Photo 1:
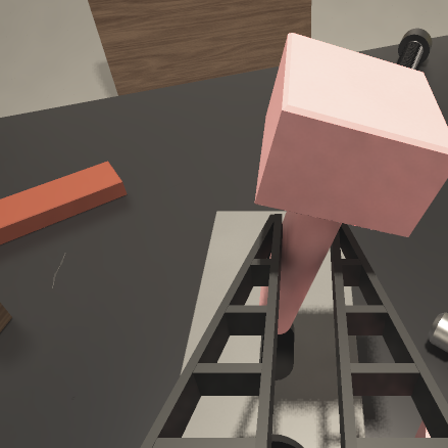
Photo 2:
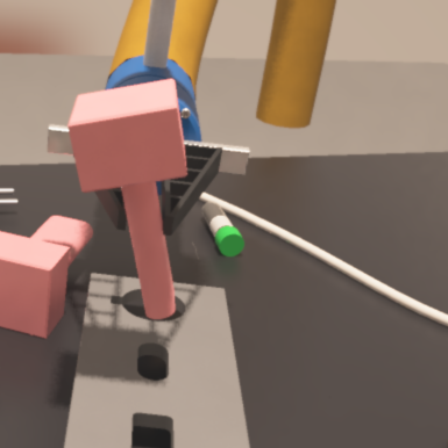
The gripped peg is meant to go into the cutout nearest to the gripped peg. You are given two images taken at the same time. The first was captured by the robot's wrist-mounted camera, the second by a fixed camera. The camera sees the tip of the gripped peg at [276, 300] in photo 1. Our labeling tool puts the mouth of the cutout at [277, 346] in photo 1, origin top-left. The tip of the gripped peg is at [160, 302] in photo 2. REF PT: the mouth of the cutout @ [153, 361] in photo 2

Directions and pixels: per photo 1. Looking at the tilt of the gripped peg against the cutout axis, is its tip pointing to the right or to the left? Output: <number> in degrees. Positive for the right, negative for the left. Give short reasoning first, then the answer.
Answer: Tip at [276, 300]
50 mm back along its center line: [314, 209]
If it were straight, that would be at [268, 204]
The difference has a component of 45.7 px to the right
At about 3.21 px/mm, that's 45.7 / 3.21 = 14.2 mm
Its back end leans asin(14.2 / 50) = 16° that way, so its tip points to the left
Answer: -16
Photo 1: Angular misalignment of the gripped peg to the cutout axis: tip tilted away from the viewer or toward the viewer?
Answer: away
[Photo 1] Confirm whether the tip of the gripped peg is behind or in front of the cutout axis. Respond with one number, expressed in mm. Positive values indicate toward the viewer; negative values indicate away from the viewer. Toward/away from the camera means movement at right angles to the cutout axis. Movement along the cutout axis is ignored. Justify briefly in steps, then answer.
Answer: Photo 1: tip at [276, 300], cutout at [277, 346]
Photo 2: tip at [160, 302], cutout at [153, 361]
Let g be the gap along the axis, d the offset away from photo 1's camera, and s the offset to the right in photo 1
s ≈ 1.1 mm
In photo 1 it looks 16.8 mm out along the axis: 0.51 g + 0.86 d = 16.8
In photo 2 it looks 26.5 mm out along the axis: 0.83 g - 0.54 d - 0.11 s = 26.5
Solving: g = 32.3 mm, d = 0.4 mm
Answer: -0.4
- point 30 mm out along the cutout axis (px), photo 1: [273, 305]
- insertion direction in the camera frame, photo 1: [0.00, 0.73, 0.68]
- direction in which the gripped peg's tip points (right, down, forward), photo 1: [-0.29, 0.70, 0.65]
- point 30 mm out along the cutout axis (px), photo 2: [161, 305]
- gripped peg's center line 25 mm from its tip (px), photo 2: [151, 252]
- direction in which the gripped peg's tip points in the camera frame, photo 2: [0.19, 0.87, 0.45]
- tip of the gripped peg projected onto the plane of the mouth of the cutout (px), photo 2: [151, 361]
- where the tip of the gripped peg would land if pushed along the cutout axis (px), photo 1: [279, 344]
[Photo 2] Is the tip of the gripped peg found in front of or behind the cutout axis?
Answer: in front
